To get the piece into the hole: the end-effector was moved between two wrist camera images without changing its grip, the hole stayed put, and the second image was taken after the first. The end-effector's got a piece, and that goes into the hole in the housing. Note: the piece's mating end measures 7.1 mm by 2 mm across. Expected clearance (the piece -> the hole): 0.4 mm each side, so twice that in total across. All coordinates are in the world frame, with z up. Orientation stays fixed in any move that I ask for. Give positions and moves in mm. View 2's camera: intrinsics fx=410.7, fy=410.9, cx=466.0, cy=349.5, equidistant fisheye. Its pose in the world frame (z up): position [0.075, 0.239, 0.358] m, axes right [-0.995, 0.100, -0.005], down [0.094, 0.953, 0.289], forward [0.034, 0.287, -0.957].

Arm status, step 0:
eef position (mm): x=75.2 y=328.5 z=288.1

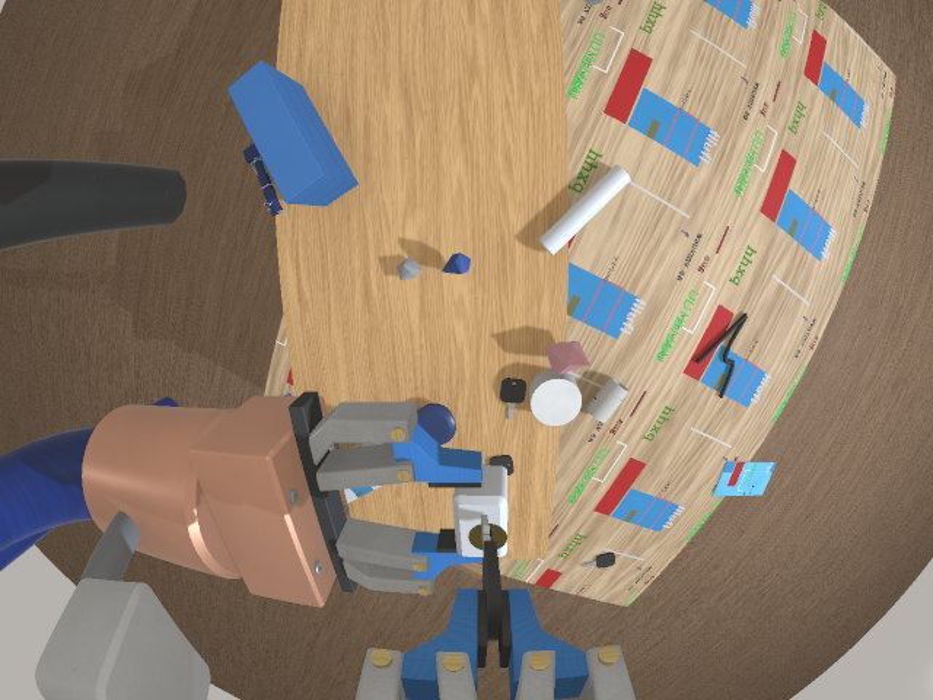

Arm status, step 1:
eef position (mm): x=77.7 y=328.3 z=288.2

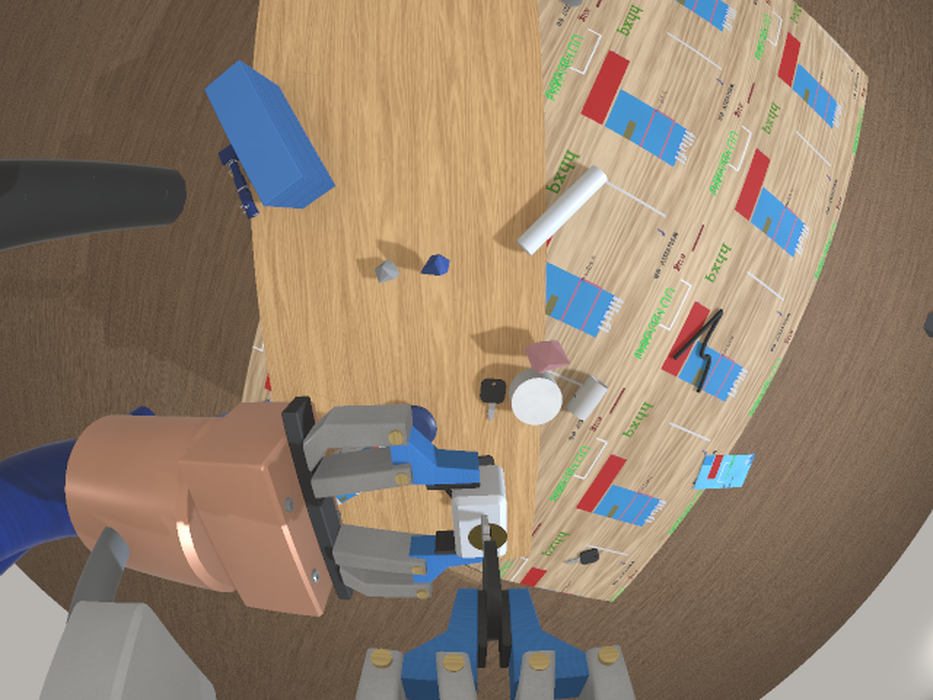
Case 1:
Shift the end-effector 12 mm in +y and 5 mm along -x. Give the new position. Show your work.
Now at x=77.7 y=328.3 z=288.2
Move by x=-5.0 y=12.0 z=0.0
x: 77.7 - 5.0 = 72.7
y: 328.3 + 12.0 = 340.3
z: 288.2 + 0.0 = 288.2
Answer: x=72.7 y=340.3 z=288.2
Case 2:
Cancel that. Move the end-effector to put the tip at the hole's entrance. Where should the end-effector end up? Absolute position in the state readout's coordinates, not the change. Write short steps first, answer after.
Now at x=77.7 y=328.3 z=288.2
Move by x=-0.4 y=9.9 z=-0.7
x: 77.7 - 0.4 = 77.3
y: 328.3 + 9.9 = 338.2
z: 288.2 - 0.7 = 287.5
Answer: x=77.3 y=338.2 z=287.5
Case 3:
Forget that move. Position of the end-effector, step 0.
x=75.2 y=328.5 z=288.1
